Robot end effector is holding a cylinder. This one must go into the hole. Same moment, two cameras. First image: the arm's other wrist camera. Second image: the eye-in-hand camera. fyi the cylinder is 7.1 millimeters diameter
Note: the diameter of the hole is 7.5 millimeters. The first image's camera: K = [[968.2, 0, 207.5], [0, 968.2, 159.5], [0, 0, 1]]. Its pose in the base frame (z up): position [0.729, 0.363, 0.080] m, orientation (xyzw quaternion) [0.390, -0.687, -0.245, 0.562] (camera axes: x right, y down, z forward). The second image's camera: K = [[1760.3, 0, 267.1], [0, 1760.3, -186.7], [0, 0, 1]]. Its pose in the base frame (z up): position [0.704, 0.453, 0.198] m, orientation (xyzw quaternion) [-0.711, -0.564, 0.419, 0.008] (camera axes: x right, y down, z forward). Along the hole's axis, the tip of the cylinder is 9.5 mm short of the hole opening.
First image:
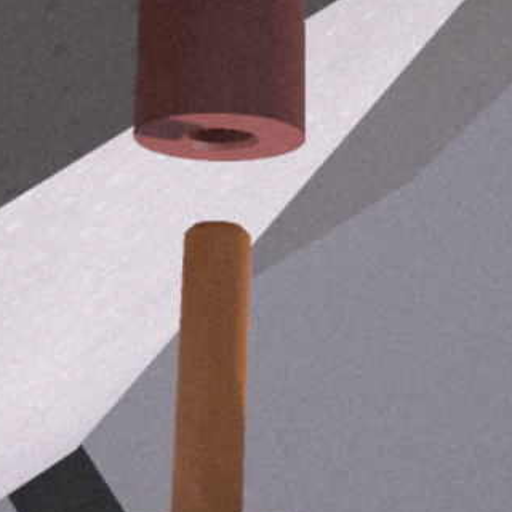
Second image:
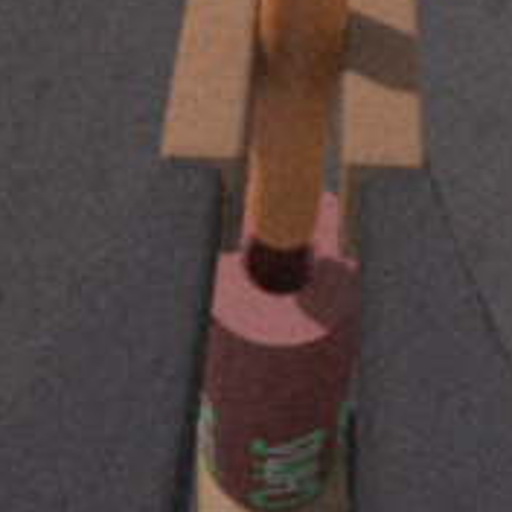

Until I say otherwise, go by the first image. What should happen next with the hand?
It's lined up and straight, so push it straight in.
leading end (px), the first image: (217, 225)
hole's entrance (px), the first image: (219, 139)
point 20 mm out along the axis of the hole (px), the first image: (215, 325)
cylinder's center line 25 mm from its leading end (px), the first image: (207, 472)
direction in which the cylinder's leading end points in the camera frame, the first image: [0.04, -0.96, 0.27]
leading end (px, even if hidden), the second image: (282, 220)
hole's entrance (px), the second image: (280, 259)
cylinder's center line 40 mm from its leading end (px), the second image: (302, 25)
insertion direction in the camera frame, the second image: [-0.01, 0.61, 0.79]
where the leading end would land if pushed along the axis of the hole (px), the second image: (280, 258)
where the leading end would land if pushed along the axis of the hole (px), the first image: (219, 140)
